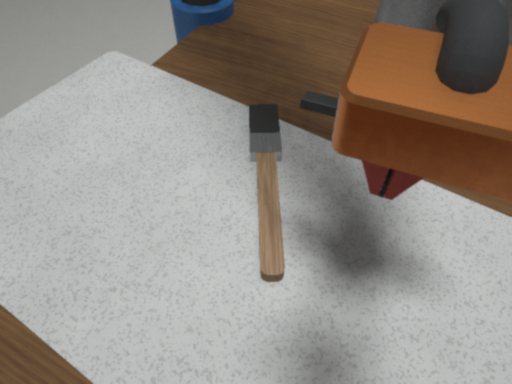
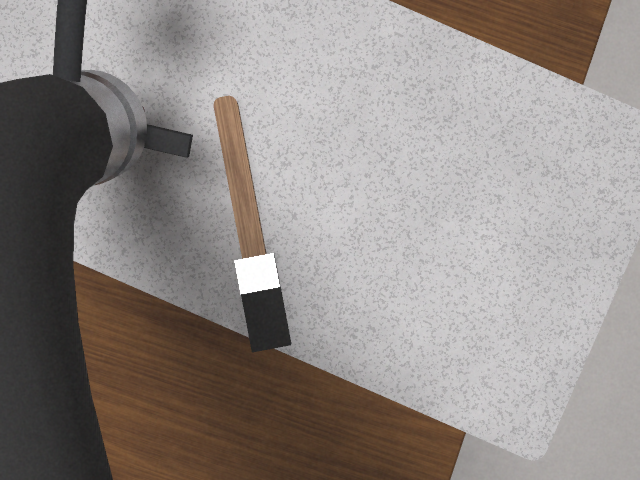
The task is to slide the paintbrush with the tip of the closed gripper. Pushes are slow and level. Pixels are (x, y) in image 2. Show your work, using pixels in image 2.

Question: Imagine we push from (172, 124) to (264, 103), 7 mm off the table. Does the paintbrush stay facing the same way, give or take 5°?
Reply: Center of mass: (251, 238)
Looking along the push, its line passes 98 mm left of the center of mass.
Pushing on the left turns it clockwise.
Answer: No
